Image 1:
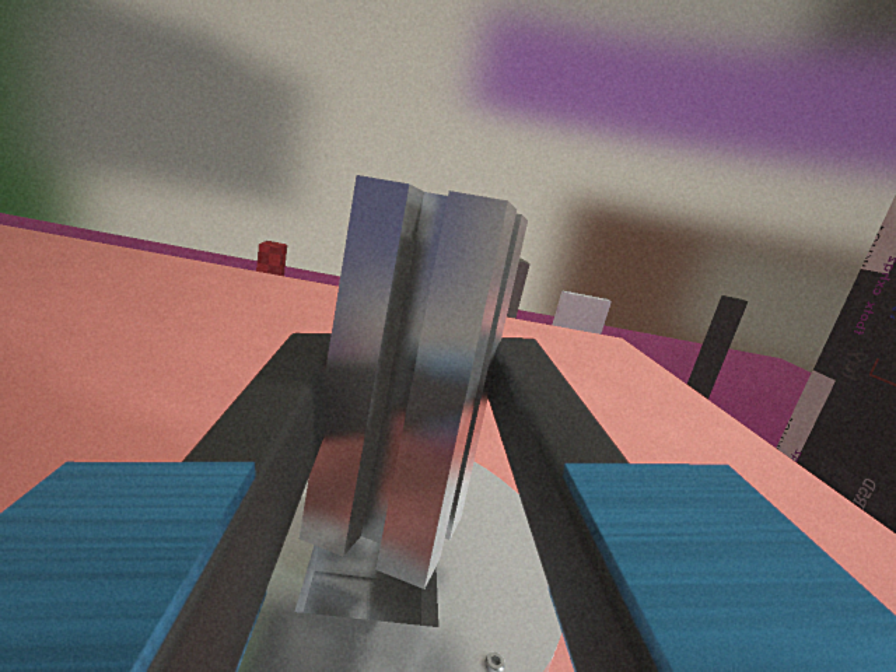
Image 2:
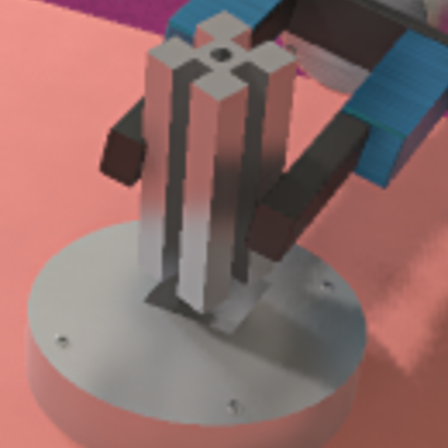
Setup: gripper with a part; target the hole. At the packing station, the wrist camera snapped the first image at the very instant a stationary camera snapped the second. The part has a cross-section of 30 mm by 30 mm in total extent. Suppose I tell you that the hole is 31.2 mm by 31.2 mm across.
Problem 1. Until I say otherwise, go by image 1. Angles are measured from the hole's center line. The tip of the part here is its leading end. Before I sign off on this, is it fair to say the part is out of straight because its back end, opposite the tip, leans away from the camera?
Yes
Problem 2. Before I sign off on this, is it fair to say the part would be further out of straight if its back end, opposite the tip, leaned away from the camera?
Yes
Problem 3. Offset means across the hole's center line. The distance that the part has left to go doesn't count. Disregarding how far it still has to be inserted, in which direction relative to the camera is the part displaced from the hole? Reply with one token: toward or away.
away
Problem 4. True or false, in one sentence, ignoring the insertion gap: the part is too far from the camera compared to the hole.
True, it is too far from the camera.
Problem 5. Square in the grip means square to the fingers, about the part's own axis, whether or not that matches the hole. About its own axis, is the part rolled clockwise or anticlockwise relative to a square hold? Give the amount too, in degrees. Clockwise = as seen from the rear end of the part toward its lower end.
Clockwise, 20 degrees
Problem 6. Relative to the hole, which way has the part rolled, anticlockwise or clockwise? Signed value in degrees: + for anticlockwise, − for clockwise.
-21
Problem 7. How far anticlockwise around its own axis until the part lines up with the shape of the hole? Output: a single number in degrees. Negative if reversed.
21
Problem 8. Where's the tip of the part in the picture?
(387, 527)
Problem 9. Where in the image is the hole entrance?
(374, 564)
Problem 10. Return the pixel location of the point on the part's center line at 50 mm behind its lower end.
(426, 329)
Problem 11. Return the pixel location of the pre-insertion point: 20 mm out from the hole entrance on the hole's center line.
(388, 496)
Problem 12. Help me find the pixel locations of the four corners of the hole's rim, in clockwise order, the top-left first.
(323, 513), (434, 528), (438, 627), (294, 611)
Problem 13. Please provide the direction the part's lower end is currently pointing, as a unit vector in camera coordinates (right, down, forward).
[-0.20, 0.96, 0.18]
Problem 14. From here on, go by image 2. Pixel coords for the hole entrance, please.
(207, 292)
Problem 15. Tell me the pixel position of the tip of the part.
(204, 267)
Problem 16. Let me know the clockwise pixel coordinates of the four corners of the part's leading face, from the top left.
(137, 264), (207, 223), (272, 271), (201, 314)
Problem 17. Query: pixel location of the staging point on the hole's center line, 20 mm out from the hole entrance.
(214, 240)
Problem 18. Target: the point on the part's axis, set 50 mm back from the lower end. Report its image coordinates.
(215, 138)
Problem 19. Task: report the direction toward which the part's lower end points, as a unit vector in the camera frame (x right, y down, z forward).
[0.03, 0.62, 0.78]
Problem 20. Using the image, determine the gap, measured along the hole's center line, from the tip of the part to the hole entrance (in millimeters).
9.9 mm
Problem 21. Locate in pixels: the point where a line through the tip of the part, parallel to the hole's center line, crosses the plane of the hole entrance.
(201, 293)
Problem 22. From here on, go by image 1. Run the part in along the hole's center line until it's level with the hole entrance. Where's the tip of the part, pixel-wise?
(380, 559)
